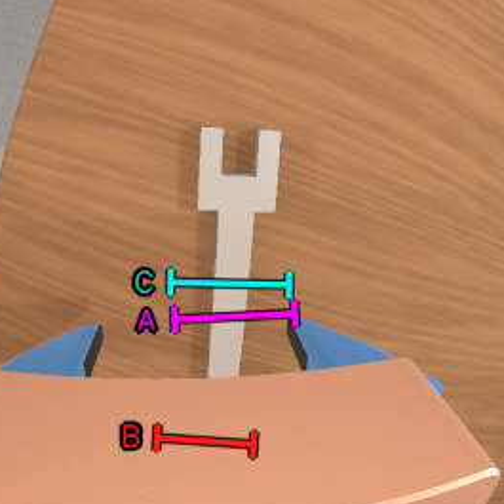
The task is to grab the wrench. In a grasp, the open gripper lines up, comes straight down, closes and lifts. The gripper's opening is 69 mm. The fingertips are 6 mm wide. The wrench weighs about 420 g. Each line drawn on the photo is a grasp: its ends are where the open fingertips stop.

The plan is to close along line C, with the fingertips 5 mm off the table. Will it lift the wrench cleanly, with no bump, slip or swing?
Yes
